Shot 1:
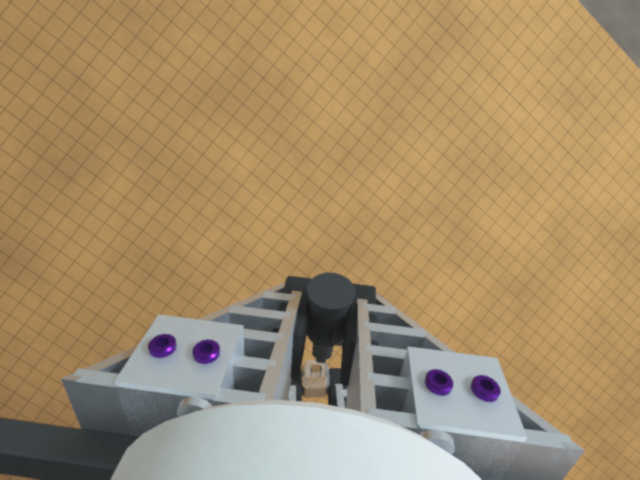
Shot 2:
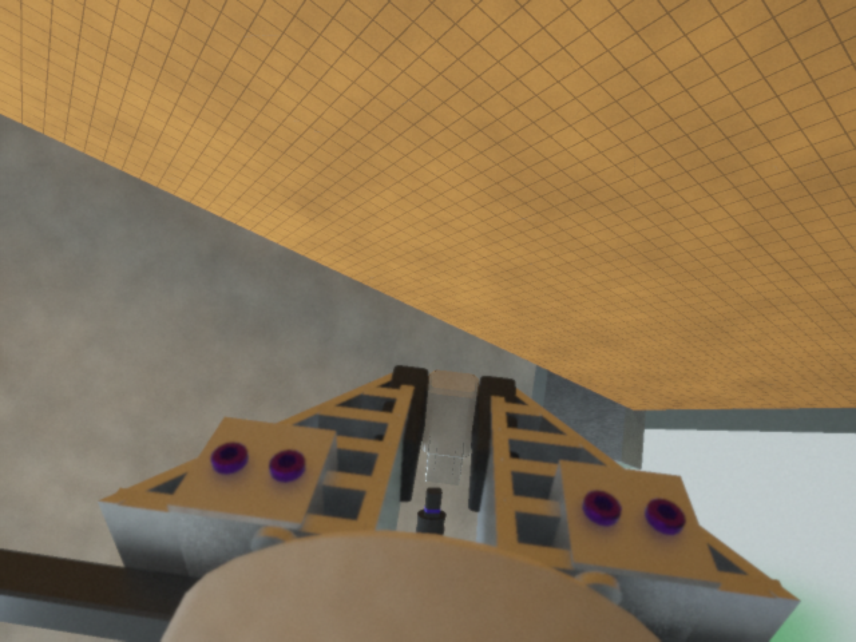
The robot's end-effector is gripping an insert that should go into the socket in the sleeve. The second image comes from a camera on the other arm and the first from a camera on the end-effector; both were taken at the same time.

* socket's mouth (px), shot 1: (316, 368)
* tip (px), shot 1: (320, 359)
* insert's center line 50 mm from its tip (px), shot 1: (329, 300)
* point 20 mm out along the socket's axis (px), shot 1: (318, 349)
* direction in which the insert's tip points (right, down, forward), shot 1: [-0.04, 0.55, 0.83]
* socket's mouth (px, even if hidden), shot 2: (443, 473)
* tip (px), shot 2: (434, 490)
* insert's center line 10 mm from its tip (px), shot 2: (430, 524)
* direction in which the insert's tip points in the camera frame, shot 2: [0.08, -0.93, -0.36]
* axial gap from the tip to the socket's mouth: 6.0 mm
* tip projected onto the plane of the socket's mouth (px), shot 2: (436, 469)
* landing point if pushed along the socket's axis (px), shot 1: (320, 365)
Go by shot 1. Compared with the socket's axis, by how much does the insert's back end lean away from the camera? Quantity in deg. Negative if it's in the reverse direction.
-2.0
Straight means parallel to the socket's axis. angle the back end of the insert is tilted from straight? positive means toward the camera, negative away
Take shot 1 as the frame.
+2.0°
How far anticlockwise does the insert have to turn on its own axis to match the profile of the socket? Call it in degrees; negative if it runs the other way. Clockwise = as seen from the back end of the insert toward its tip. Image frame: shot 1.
9.4
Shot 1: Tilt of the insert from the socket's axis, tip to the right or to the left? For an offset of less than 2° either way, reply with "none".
none
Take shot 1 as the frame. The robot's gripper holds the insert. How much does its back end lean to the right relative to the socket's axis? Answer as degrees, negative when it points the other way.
0.4
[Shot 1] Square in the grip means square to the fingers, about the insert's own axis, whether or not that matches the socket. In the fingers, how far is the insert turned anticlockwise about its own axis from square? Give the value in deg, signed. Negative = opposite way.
0.0
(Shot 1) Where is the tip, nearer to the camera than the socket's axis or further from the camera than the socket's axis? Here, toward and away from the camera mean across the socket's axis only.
further
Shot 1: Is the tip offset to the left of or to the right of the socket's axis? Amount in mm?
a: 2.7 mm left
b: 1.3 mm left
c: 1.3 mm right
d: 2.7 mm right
c
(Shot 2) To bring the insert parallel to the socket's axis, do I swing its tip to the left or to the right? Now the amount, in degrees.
left, 0.1°
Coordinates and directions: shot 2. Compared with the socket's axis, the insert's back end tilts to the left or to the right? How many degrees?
left, 0.1°
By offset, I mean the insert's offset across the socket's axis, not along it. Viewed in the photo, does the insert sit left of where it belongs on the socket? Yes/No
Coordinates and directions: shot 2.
Yes
